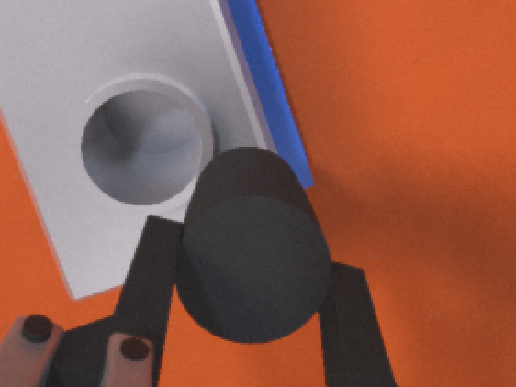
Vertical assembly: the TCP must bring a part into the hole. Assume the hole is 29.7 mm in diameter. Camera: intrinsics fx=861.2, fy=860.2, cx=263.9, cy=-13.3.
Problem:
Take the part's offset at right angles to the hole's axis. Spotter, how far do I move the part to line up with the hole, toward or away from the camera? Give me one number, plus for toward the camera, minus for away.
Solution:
+7.5 mm
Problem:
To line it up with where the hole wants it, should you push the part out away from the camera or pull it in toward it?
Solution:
Pull in
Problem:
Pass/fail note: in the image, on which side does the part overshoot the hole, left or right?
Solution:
Right
